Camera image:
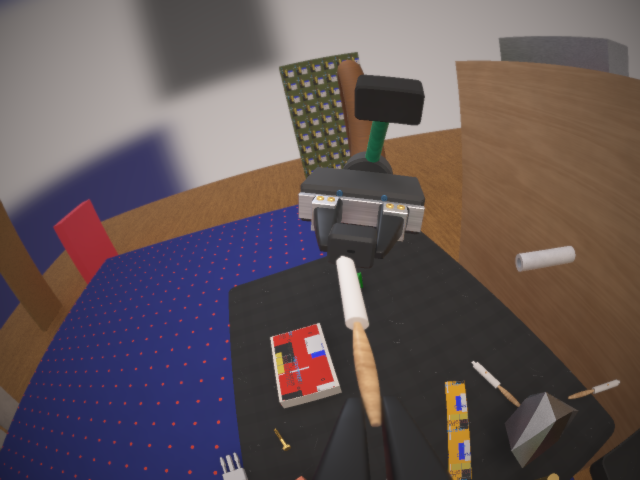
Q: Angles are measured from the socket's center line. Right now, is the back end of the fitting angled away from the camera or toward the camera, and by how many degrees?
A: Toward the camera, 3 degrees
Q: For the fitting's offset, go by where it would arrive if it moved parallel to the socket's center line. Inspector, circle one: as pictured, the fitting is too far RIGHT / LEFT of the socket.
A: Left
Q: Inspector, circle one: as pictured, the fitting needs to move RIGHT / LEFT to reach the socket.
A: Right
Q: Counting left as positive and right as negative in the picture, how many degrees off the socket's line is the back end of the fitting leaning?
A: -13°
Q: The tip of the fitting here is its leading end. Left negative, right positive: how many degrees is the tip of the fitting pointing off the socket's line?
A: -13°
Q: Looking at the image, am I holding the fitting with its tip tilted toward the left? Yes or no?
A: Yes
